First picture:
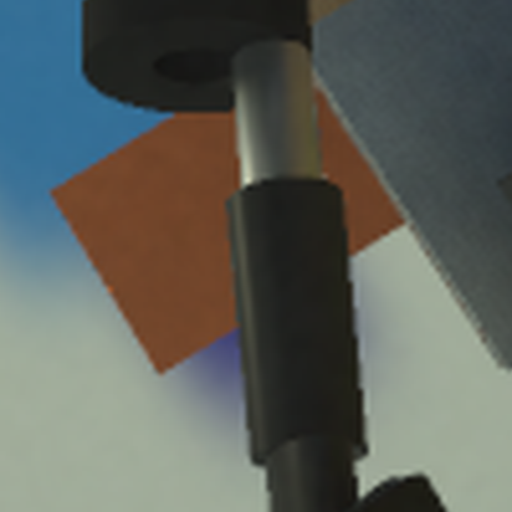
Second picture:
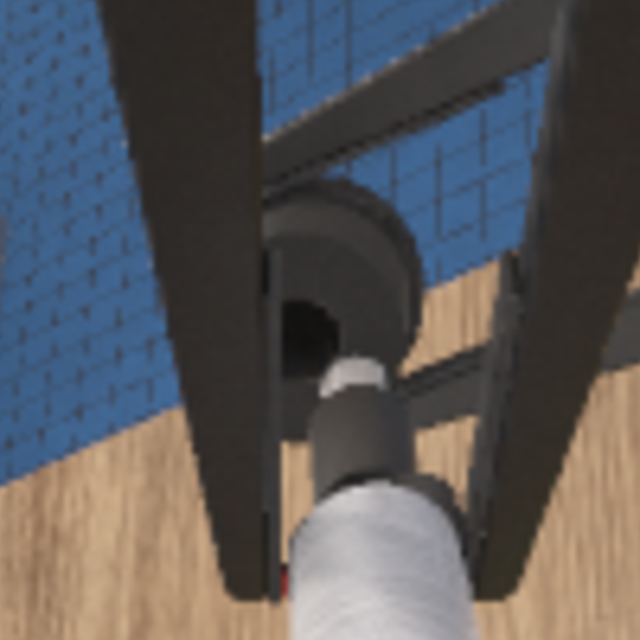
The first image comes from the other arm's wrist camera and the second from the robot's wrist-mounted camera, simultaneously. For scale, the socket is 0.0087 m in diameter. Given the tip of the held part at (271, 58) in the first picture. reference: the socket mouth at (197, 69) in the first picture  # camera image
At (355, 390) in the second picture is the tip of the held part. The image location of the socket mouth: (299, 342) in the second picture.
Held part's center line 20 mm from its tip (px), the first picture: (289, 250)
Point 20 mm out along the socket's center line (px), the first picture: (200, 263)
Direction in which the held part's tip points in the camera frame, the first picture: [-0.04, -0.89, 0.46]
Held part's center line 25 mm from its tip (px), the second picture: (364, 469)
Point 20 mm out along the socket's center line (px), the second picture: (280, 399)
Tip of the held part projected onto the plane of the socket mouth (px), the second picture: (356, 388)
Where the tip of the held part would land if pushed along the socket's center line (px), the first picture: (270, 53)
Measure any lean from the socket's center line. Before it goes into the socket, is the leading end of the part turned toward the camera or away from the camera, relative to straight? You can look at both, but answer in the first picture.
away
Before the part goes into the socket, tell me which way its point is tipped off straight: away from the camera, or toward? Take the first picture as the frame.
Away
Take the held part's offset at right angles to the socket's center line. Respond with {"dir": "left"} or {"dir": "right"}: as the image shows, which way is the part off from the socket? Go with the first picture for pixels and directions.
{"dir": "right"}
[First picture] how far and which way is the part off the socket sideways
7 mm right
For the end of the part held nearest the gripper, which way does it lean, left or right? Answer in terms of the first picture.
right
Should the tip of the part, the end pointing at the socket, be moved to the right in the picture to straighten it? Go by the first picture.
Yes
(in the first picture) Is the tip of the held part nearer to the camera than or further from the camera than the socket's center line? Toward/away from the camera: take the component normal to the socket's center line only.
Nearer
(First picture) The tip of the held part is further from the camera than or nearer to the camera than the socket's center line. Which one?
Nearer
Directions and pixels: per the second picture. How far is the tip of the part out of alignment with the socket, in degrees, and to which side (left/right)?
5.4 degrees, left
